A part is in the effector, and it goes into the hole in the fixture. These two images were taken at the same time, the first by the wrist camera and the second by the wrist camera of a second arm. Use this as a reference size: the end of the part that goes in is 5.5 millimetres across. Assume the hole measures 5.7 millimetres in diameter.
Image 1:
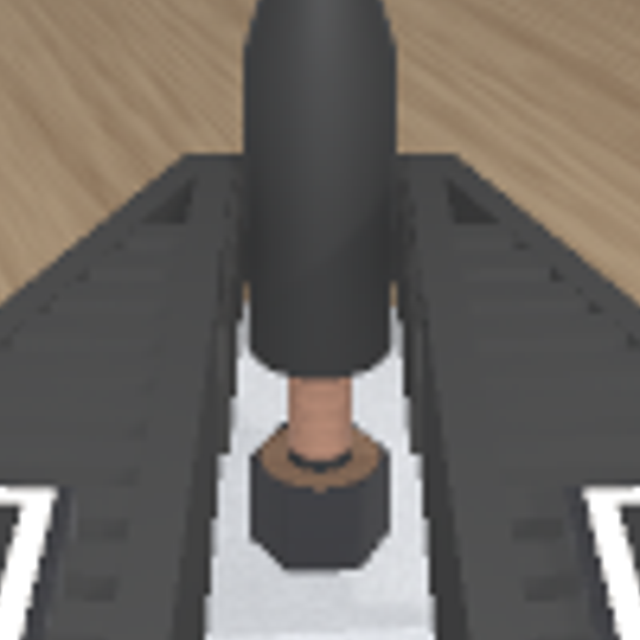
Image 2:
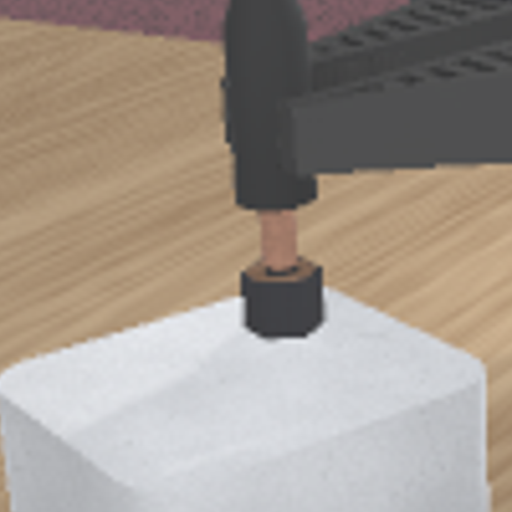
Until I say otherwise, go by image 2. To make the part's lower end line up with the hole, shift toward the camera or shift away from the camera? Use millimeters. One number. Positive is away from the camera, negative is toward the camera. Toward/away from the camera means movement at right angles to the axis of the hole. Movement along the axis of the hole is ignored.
0.0
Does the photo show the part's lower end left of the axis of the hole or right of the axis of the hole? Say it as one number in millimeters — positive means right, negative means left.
0.0
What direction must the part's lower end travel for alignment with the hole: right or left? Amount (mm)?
0.0 mm
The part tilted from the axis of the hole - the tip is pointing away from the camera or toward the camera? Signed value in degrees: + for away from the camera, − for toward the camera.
0
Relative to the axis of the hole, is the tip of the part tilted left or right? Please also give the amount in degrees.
0°
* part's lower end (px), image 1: (319, 448)
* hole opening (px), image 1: (319, 454)
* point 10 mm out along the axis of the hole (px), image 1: (319, 359)
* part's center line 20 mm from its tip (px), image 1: (319, 250)
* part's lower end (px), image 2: (280, 266)
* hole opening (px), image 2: (281, 270)
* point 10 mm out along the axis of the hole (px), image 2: (276, 208)
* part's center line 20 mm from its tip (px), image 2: (272, 141)
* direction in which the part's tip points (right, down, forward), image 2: [0.06, 0.94, 0.35]
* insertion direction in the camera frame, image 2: [0.06, 0.94, 0.35]
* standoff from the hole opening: 0.6 mm
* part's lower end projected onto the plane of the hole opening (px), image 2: (281, 270)
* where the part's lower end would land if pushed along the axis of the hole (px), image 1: (319, 454)
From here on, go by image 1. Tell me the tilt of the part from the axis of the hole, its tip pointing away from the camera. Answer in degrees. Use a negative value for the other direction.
0
